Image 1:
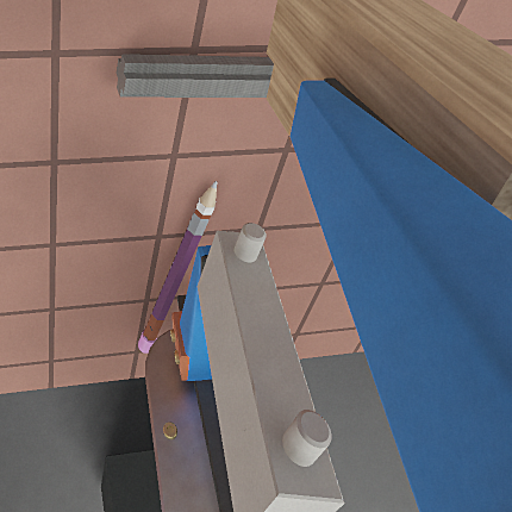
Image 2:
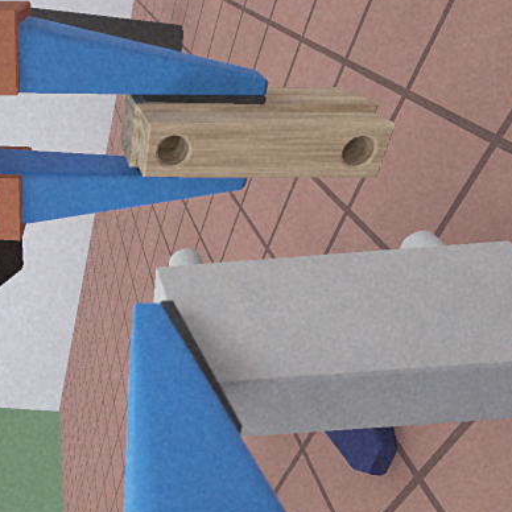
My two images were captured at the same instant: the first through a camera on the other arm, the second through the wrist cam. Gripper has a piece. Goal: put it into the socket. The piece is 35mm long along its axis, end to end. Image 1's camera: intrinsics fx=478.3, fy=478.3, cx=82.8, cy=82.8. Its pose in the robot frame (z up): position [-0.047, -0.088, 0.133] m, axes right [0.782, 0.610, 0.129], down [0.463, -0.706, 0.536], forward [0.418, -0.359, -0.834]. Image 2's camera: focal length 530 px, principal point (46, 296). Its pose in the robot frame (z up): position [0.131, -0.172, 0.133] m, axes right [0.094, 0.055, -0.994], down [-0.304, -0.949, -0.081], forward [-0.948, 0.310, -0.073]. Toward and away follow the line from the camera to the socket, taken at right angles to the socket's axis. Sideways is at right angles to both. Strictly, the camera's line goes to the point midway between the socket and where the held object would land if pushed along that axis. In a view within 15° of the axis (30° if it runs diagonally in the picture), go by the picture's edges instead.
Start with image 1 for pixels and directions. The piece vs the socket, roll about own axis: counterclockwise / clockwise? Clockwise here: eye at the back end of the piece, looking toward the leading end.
Counterclockwise
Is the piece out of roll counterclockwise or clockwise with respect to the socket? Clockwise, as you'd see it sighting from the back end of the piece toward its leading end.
Counterclockwise
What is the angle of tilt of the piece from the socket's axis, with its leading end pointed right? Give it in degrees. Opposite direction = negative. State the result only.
+5
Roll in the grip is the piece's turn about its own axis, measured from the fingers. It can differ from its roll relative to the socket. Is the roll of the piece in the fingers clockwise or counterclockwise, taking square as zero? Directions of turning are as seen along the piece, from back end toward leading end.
Counterclockwise
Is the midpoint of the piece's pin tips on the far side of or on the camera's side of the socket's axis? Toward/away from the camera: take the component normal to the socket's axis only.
Camera's side
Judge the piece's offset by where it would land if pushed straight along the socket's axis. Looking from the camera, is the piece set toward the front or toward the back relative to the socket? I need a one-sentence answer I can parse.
It is set toward the front.
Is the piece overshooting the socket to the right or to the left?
left
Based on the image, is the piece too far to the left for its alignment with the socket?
Yes
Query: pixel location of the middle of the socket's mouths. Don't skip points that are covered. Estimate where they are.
(352, 184)
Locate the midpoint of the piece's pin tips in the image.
(279, 311)
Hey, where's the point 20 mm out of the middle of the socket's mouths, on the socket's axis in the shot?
(324, 258)
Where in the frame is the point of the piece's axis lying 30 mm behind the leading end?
(241, 382)
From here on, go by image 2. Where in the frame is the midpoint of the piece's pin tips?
(299, 251)
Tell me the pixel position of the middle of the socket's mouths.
(266, 151)
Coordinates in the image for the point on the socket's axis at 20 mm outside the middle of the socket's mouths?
(303, 185)
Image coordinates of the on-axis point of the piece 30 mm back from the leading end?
(387, 373)
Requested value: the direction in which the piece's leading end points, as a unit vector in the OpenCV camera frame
[-0.03, -0.62, 0.78]
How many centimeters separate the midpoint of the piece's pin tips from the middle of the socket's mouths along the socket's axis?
3.18 cm
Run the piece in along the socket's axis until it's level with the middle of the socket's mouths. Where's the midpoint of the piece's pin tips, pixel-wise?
(243, 185)
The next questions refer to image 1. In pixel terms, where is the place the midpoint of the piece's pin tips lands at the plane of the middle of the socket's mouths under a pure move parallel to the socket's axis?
(317, 200)
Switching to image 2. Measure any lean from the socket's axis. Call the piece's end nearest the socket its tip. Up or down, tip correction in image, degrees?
Down 5°
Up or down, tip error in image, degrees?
Up 5°
